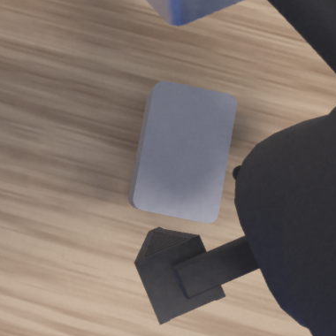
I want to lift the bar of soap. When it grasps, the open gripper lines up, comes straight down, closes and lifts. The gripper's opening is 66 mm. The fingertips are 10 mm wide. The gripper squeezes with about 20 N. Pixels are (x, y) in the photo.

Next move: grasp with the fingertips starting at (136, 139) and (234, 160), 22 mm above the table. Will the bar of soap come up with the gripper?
Yes.
